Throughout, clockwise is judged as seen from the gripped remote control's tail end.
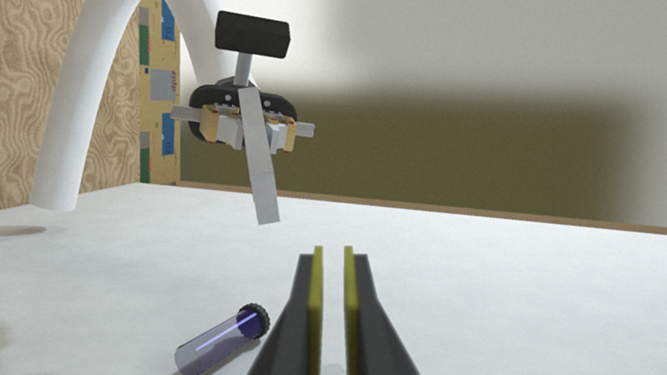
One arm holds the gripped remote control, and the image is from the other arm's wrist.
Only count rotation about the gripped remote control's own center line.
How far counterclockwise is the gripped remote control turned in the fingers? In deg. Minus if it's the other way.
-19
